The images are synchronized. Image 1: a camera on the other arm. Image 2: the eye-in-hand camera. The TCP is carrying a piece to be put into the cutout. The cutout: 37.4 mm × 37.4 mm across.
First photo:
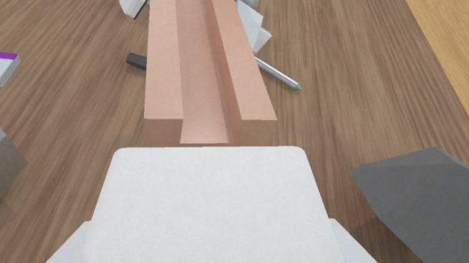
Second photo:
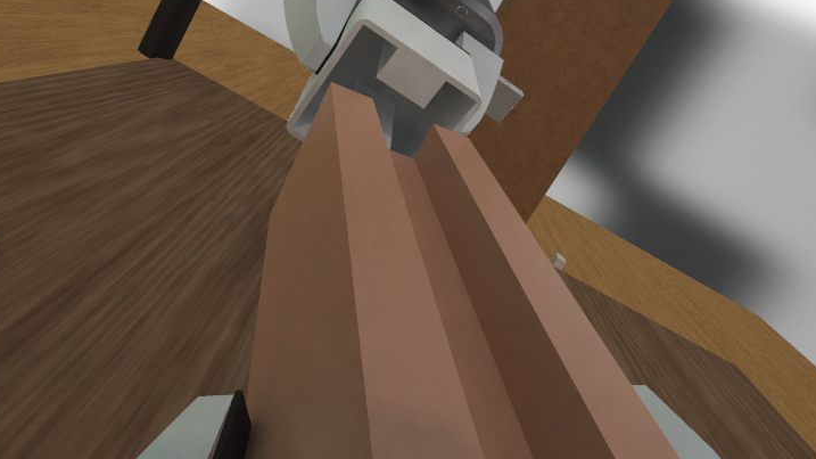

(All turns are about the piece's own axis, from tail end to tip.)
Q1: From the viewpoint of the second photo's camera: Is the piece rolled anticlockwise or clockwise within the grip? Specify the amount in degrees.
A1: 28 degrees clockwise

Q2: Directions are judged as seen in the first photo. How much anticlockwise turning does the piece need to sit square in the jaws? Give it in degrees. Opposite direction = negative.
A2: -28
